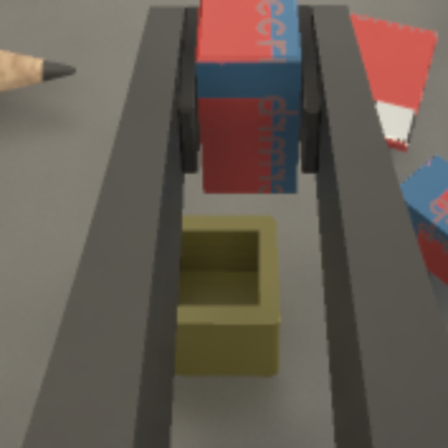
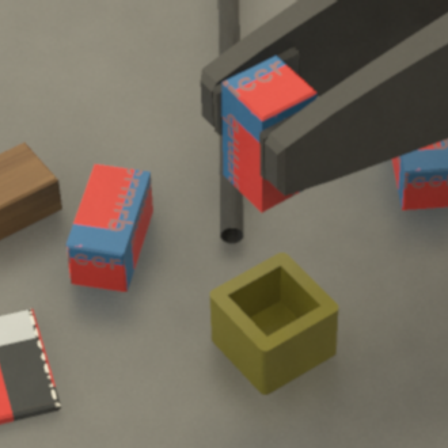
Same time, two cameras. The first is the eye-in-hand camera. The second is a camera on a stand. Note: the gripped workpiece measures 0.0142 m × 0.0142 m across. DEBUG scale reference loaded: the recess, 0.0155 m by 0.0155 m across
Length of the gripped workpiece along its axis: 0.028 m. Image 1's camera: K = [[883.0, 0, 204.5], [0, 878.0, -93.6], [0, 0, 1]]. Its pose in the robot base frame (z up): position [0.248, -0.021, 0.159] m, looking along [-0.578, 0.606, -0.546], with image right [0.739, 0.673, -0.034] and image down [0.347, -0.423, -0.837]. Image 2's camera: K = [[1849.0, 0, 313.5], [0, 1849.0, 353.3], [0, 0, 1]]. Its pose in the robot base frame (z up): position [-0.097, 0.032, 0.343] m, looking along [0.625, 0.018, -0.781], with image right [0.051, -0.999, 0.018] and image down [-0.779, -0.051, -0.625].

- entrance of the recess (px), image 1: (216, 266)
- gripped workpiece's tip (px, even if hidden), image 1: (249, 159)
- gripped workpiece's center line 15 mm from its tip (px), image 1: (248, 91)
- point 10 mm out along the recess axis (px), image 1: (215, 231)
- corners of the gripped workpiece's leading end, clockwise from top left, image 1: (209, 127), (289, 127), (293, 193), (206, 192)
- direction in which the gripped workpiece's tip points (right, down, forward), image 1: [0.04, 0.83, 0.55]
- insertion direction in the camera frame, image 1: [0.03, 0.84, 0.55]
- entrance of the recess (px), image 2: (273, 300)
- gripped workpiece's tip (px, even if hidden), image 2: (268, 181)
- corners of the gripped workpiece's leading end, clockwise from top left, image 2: (226, 177), (274, 152), (310, 186), (262, 212)
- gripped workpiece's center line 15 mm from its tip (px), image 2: (268, 132)
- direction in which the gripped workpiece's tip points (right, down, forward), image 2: [-0.02, 0.63, 0.78]
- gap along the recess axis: 32.4 mm
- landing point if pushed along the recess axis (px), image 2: (268, 278)
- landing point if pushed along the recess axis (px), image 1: (250, 281)
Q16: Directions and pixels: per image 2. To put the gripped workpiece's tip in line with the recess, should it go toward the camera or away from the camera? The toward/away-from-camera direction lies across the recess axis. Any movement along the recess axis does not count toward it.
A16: toward
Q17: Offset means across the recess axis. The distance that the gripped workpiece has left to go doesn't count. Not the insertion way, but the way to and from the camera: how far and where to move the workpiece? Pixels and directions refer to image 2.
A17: 6.7 mm closer to the camera
